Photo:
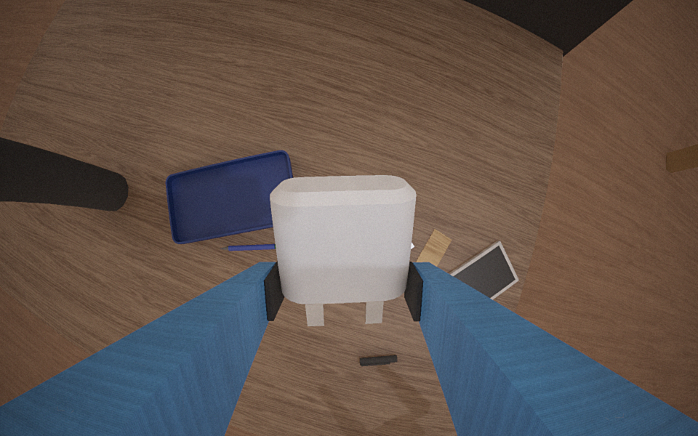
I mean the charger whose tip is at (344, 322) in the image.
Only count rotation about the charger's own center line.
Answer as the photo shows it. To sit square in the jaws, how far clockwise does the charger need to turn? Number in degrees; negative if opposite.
4
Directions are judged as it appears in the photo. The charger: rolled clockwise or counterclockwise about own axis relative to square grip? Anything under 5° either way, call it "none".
none
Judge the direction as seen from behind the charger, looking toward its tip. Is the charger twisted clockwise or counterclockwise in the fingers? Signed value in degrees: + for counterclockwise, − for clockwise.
4
